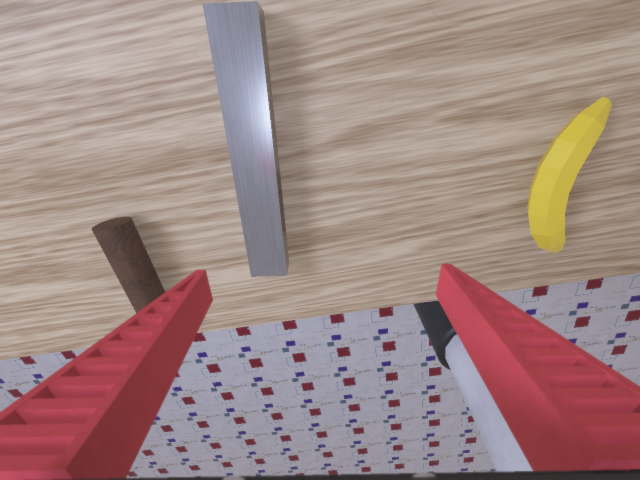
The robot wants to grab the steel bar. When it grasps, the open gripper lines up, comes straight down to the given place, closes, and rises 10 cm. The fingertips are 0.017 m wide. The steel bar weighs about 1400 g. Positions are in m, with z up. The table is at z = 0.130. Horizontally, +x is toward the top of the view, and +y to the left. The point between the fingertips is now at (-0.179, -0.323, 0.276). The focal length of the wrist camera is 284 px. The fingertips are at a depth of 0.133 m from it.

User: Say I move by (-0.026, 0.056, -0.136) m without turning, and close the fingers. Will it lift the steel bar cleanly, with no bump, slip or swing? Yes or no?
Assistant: No

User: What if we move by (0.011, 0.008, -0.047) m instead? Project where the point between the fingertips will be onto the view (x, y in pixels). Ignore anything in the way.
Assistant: (309, 222)

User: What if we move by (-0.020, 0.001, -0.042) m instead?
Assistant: (320, 269)

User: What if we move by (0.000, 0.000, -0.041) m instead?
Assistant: (322, 242)

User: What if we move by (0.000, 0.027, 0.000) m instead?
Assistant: (264, 282)

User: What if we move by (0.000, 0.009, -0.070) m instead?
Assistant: (309, 223)

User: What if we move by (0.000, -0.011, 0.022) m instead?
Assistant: (352, 314)

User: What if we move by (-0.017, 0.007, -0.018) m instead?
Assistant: (309, 288)

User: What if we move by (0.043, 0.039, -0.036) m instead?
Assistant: (245, 172)
